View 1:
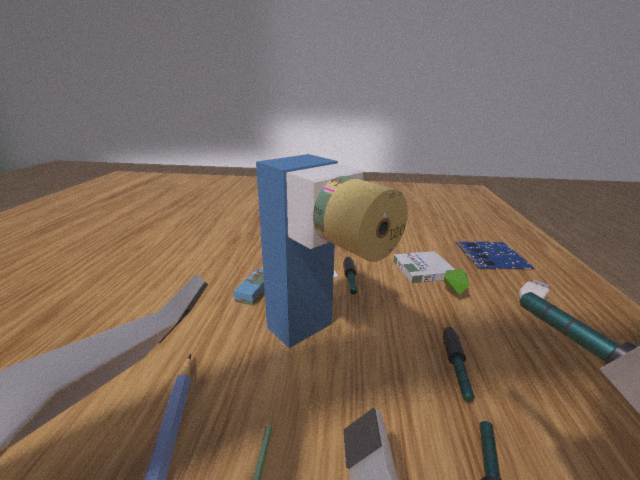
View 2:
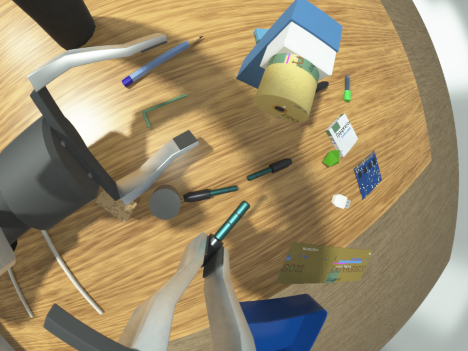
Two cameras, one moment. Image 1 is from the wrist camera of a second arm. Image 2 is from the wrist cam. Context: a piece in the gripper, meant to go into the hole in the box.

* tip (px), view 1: x=524, y=298
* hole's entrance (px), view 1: x=383, y=228
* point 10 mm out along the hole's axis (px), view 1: x=400, y=235
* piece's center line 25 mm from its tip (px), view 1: x=599, y=345
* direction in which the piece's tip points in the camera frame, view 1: [-0.35, -0.40, 0.85]
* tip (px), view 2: x=247, y=202
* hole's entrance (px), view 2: x=279, y=108
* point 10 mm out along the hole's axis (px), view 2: x=274, y=123
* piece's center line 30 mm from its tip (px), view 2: x=217, y=238
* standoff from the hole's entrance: 62.0 mm
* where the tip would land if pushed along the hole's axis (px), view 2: x=278, y=113
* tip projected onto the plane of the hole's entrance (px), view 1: x=386, y=240
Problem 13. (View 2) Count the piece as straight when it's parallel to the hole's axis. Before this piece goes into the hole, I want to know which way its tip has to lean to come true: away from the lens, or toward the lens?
Toward the lens
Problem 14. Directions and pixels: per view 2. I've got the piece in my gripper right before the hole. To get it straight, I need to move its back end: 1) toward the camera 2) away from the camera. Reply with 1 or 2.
2
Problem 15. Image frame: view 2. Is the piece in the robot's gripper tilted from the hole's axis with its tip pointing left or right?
right
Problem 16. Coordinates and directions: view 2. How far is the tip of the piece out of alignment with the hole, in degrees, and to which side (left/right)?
19 degrees, right
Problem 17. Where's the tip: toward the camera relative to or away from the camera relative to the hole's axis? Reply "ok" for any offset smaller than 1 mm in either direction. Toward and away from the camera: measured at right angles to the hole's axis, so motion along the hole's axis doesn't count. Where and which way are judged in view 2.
away
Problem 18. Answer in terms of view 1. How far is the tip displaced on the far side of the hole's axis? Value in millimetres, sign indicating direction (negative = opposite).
7.0
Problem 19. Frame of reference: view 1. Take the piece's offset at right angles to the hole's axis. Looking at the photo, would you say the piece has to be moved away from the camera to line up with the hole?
No
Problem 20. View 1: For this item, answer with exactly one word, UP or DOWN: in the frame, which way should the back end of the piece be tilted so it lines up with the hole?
UP
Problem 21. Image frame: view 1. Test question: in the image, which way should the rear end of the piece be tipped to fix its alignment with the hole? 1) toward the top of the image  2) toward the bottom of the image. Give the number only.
1
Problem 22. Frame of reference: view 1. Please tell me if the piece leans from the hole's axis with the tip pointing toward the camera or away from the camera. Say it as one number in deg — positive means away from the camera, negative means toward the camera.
18
